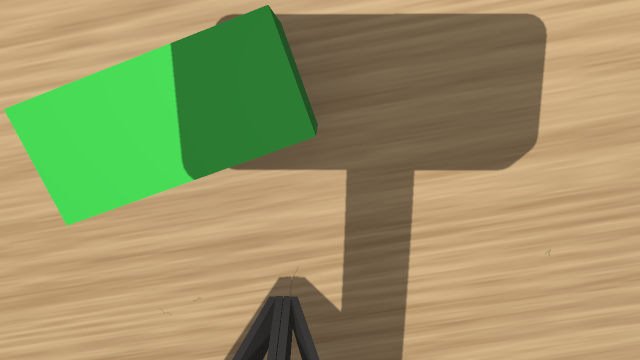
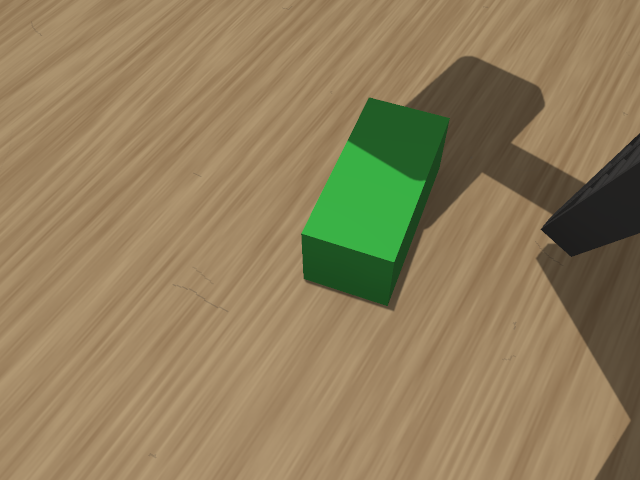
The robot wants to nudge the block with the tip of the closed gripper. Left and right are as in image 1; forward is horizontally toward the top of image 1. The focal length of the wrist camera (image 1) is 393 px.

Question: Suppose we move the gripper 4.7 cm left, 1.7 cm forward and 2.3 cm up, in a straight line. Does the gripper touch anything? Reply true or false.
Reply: false

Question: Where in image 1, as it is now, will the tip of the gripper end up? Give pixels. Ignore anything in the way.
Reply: (26, 298)

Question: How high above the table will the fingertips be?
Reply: 3.5 cm
